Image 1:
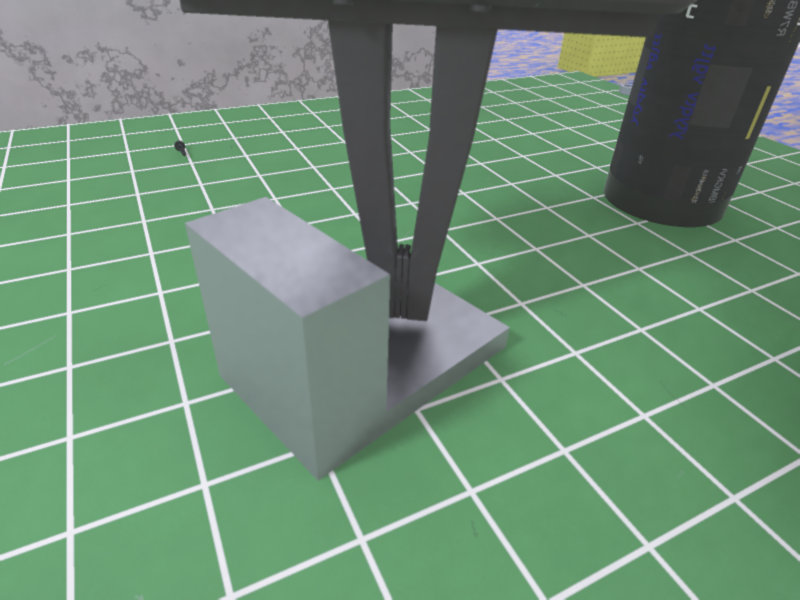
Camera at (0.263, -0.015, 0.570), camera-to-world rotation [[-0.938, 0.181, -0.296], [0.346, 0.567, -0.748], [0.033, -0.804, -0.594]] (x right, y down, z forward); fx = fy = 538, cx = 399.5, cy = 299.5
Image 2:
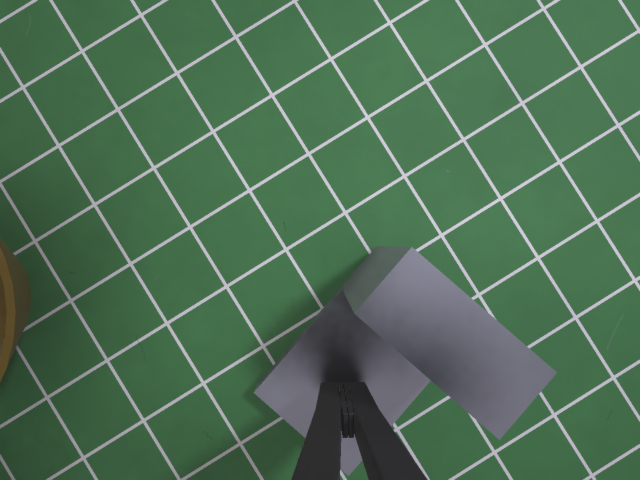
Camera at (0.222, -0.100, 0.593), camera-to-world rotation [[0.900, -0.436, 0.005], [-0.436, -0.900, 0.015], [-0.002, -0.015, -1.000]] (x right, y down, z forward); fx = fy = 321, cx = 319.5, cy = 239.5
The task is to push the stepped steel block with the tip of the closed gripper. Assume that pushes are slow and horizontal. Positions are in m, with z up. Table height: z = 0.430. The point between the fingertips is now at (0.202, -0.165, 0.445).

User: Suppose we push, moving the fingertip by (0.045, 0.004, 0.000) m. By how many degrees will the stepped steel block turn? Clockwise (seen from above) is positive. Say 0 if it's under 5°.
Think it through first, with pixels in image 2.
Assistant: The push goes from (343, 392) to (428, 341).
In image 2, it goes mostly right.
The center of mass is at (398, 337). Projected to the push's height, it's at (394, 332).
The push's line passes below the center of mass.
Pushing right, below the center of mass, turns it counterclockwise.
Answer: -26

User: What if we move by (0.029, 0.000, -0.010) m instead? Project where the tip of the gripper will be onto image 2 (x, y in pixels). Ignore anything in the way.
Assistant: (395, 356)
